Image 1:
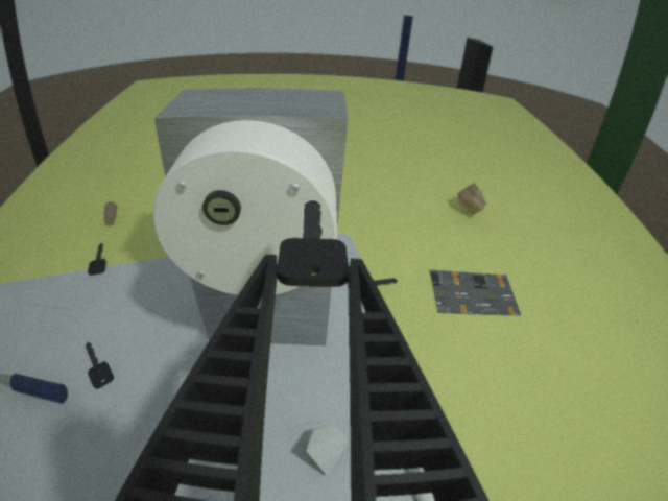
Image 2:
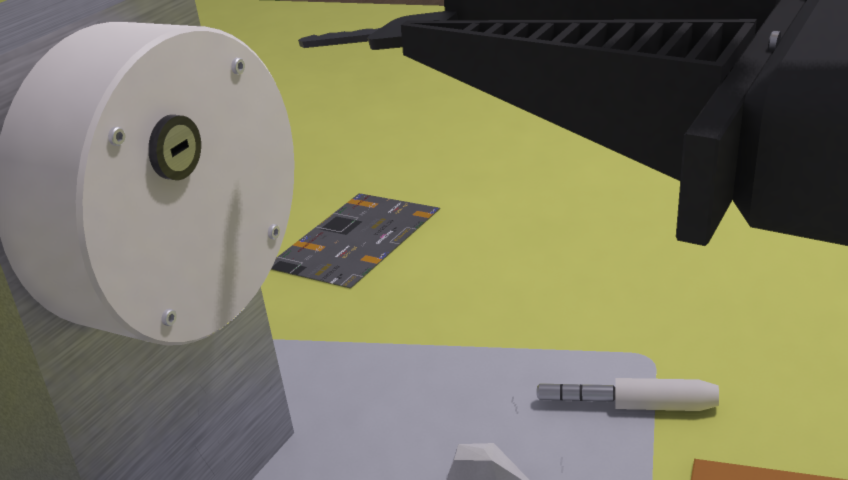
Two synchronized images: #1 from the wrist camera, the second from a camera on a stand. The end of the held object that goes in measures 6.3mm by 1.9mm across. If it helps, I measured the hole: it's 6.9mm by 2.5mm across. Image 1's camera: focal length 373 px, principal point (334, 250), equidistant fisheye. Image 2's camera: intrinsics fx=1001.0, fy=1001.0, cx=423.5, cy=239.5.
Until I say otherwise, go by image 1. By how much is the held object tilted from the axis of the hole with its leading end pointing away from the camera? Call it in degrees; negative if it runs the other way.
7.9
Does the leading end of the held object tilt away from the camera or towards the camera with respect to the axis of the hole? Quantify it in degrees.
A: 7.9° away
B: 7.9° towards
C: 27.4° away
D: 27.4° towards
A
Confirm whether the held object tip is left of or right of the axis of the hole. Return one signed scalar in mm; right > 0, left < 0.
35.3
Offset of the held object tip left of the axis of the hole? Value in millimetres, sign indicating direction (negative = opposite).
-35.3
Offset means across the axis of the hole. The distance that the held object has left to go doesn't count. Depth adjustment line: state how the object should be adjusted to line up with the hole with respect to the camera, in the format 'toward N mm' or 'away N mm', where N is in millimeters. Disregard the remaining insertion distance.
away 24.7 mm
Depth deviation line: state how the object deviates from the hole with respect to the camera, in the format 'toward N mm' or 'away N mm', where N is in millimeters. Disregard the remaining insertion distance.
toward 24.7 mm
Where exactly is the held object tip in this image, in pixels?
(312, 202)
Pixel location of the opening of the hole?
(221, 210)
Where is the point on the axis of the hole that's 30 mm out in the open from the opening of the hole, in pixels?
(204, 257)
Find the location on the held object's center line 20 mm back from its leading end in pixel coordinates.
(312, 230)
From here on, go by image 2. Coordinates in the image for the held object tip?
(300, 42)
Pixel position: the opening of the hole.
(179, 148)
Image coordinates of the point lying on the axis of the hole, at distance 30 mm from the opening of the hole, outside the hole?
(271, 160)
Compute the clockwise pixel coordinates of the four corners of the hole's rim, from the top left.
(169, 149), (186, 138), (189, 146), (172, 157)
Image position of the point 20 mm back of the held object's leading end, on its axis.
(360, 35)
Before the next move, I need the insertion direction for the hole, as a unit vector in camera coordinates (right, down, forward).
[-0.88, -0.14, 0.46]
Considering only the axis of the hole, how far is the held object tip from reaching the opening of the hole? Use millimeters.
15.2 mm
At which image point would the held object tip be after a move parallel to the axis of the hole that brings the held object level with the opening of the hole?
(257, 39)
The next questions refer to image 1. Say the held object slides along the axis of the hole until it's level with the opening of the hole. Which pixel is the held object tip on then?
(313, 181)
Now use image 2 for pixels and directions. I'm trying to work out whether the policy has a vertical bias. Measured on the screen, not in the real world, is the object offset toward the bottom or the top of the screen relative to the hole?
Top
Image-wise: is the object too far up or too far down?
Too far up
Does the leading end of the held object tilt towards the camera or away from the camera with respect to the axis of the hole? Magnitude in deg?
2.2° away
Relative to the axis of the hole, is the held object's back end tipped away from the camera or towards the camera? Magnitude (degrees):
2.2° towards
